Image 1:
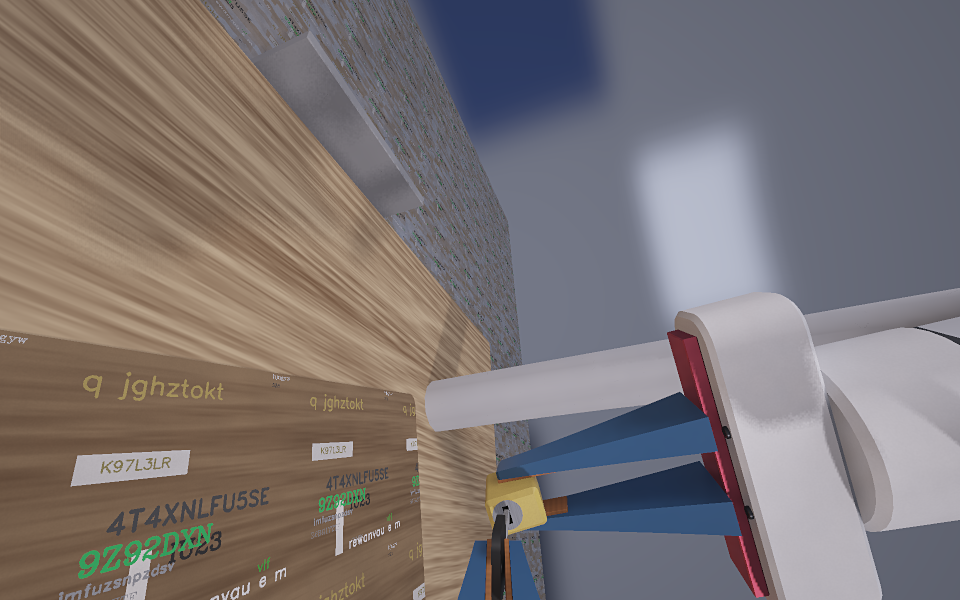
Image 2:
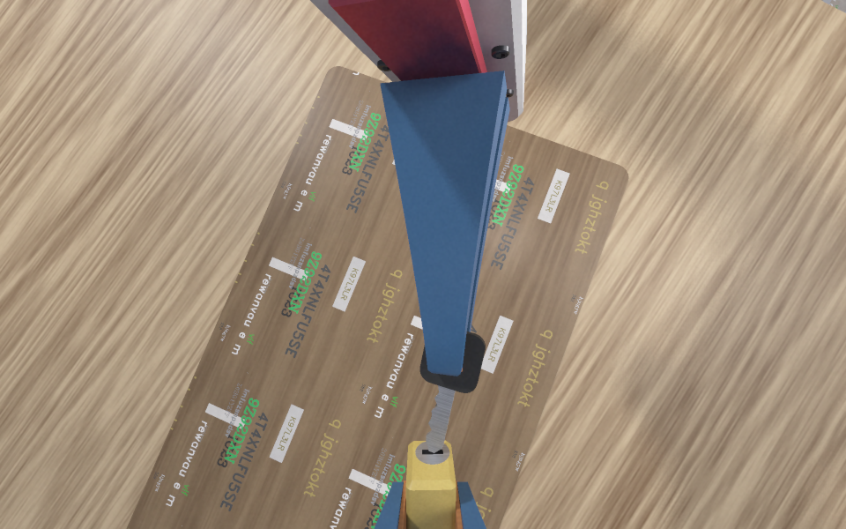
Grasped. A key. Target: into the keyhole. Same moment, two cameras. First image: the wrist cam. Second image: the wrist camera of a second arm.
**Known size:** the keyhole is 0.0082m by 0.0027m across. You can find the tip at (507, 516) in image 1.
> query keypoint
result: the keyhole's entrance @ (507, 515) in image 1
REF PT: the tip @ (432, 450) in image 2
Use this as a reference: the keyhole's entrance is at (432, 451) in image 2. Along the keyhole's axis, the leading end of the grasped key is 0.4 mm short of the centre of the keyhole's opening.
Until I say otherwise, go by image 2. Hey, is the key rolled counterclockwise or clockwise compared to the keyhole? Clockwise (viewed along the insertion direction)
clockwise
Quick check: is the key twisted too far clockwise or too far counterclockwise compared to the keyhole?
clockwise
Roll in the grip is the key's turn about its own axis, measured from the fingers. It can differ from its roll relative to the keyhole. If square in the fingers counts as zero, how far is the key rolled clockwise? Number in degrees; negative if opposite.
1
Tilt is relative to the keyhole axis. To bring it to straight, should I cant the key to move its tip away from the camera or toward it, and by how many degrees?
Tip away from the camera, 3°
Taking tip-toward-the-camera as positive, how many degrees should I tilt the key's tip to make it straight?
-3 degrees
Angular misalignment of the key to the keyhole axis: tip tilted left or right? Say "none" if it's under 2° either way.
left
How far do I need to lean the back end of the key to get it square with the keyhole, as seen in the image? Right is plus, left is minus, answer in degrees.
-11°
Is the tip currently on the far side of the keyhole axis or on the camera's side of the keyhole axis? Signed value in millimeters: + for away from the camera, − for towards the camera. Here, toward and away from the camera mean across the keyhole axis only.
0
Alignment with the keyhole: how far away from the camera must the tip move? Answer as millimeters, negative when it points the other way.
0
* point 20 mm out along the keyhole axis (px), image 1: (509, 543)
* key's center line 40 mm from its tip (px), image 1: (498, 559)
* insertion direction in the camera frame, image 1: [0.02, -0.01, 1.00]
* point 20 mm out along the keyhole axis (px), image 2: (432, 404)
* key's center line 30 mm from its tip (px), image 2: (447, 378)
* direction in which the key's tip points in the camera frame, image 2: [-0.20, 0.97, 0.11]
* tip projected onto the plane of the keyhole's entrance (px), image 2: (432, 451)
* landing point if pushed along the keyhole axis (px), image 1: (507, 515)
